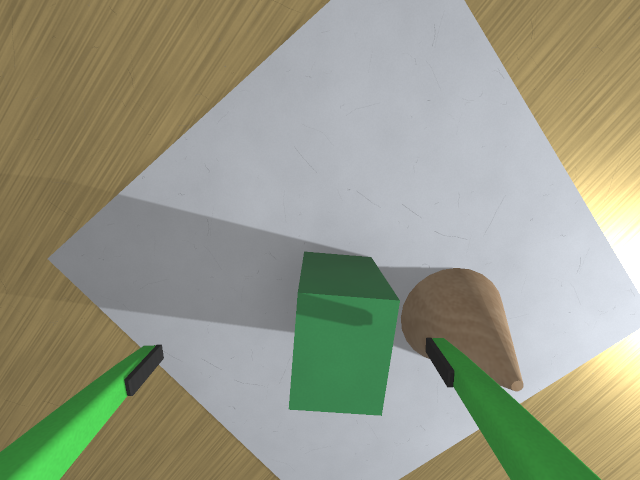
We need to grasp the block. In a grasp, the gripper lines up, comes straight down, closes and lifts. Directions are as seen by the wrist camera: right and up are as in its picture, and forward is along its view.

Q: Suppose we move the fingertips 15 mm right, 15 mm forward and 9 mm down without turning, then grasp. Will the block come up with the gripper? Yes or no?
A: Yes
